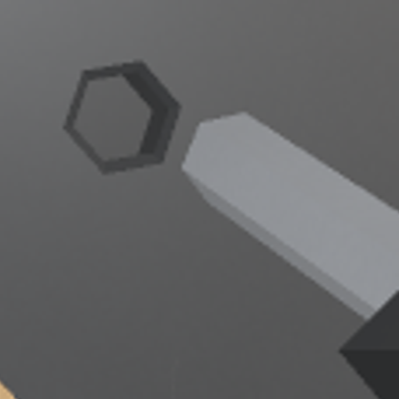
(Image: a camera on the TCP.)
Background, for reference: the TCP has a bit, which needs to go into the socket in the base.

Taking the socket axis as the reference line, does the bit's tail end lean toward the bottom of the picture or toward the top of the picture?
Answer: down

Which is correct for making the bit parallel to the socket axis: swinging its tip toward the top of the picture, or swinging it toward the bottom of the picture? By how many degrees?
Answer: down, 17.0°

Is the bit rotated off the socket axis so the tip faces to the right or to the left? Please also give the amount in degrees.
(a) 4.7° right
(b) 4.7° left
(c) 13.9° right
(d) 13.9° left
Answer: d

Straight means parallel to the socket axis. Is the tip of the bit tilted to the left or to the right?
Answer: The tip is tilted to the left.

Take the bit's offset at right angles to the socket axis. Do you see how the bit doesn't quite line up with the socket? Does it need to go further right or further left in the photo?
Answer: It needs to go further left.

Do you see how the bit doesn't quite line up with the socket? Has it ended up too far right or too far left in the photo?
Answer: It's ended up too far right.

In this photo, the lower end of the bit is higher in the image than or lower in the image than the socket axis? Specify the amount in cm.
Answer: lower, 0.4 cm

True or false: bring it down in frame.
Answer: False

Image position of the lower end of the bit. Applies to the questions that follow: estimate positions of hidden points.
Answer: (223, 155)

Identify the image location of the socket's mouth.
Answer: (122, 117)

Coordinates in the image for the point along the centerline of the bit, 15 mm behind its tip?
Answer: (303, 211)

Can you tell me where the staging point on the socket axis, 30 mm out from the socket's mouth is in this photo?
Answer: (181, 111)

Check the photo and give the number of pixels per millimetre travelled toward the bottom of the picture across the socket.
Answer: 11.0

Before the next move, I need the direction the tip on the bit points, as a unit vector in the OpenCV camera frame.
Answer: [-0.52, -0.37, 0.77]

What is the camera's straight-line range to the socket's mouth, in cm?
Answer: 21.4 cm

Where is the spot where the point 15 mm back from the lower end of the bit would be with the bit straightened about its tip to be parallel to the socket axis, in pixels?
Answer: (261, 155)

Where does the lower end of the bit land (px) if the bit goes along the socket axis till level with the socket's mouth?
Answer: (183, 156)
